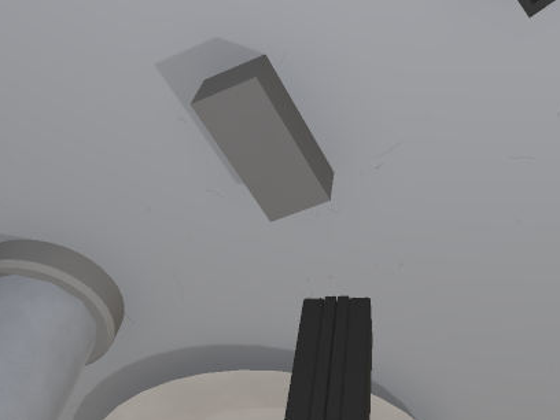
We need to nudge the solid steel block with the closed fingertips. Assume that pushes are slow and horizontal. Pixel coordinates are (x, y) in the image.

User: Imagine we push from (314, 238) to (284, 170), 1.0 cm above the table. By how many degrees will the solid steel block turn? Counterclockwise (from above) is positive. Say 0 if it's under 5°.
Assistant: 0
